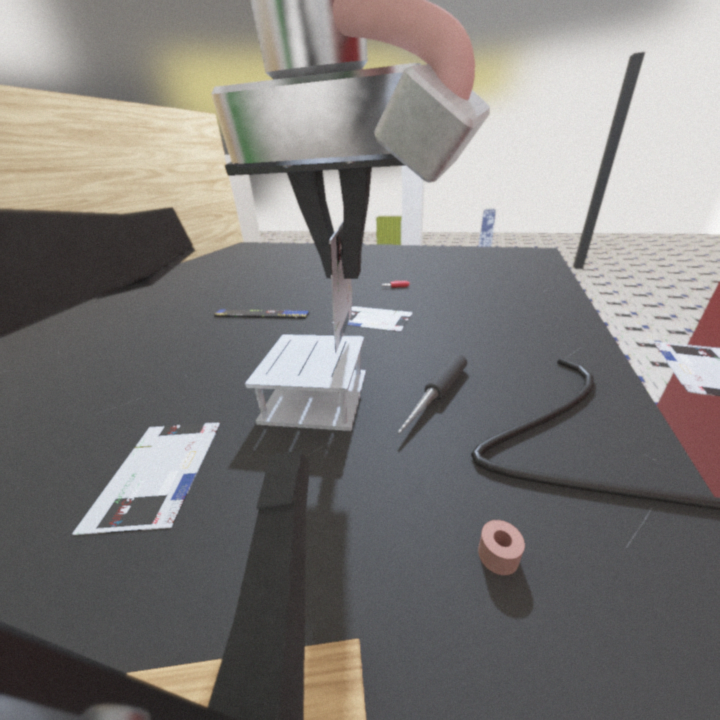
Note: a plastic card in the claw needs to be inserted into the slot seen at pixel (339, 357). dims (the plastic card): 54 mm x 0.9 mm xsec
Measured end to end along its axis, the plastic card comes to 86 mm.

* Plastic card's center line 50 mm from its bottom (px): [342, 275]
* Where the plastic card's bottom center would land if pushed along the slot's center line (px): [345, 346]
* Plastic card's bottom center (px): [344, 332]
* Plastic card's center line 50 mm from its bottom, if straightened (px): [338, 270]
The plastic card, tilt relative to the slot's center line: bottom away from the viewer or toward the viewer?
Away
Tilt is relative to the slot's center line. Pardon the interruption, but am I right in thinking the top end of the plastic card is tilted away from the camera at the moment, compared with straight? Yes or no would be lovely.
No
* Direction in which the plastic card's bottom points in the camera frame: [-0.01, 0.74, 0.67]
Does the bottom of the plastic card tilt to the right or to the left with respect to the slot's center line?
Left
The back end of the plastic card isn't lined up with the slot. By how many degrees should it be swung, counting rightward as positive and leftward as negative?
-3°
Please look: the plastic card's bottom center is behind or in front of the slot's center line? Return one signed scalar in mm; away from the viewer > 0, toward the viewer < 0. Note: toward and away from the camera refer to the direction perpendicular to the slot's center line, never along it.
17.1
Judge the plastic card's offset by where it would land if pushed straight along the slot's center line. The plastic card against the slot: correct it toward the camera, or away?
toward the camera
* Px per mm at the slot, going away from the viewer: 0.6
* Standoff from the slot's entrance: 12.9 mm
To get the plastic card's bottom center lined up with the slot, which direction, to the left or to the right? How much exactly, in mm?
Left, 5.5 mm
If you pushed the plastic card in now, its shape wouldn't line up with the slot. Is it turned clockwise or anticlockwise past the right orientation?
It's turned clockwise past it.
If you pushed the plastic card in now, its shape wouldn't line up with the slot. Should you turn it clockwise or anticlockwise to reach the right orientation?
Turn it anticlockwise.
